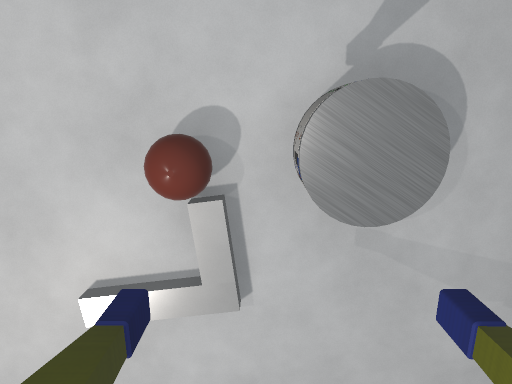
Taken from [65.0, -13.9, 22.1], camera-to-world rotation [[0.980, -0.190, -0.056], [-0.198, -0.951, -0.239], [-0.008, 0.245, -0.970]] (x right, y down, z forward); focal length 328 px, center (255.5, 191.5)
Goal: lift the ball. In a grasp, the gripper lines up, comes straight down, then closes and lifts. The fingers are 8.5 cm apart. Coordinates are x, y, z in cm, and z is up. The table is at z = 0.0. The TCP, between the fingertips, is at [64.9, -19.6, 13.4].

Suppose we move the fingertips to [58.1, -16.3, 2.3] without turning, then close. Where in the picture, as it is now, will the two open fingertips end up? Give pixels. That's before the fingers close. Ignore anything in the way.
[86, 171] and [224, 170]

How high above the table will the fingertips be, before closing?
2.3 cm

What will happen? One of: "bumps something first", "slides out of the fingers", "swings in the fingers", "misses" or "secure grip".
secure grip
